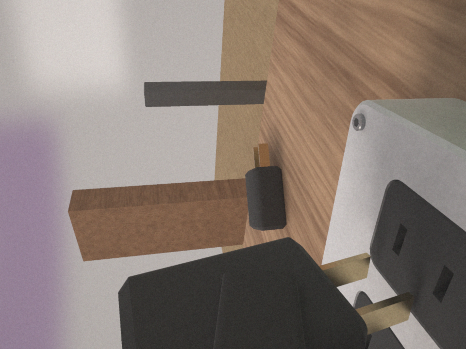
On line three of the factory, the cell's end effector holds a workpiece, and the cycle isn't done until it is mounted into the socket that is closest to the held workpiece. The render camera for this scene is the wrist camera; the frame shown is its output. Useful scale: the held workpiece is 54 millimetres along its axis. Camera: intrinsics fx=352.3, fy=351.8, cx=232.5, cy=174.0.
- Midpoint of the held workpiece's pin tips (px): [387, 283]
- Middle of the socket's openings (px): [419, 260]
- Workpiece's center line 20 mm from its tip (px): [304, 310]
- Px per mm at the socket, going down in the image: 5.4
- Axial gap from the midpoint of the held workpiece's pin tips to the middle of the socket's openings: 2.4 mm
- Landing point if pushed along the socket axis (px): [397, 282]
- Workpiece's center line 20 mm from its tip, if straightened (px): [299, 296]
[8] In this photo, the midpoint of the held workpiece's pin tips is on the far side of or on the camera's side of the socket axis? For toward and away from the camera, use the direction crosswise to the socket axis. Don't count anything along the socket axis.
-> Far side
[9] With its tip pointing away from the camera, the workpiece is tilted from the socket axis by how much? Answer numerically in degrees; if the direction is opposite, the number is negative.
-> +2.5
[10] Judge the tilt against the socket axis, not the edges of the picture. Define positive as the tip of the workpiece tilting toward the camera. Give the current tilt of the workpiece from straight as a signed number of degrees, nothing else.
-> -2.5
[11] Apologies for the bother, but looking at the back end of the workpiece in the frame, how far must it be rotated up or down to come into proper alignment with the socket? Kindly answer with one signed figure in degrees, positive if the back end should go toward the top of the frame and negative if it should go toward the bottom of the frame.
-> +7.8°
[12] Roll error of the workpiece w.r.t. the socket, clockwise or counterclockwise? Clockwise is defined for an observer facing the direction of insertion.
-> Counterclockwise
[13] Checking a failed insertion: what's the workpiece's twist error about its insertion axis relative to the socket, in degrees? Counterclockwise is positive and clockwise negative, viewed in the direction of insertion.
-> 2.1°
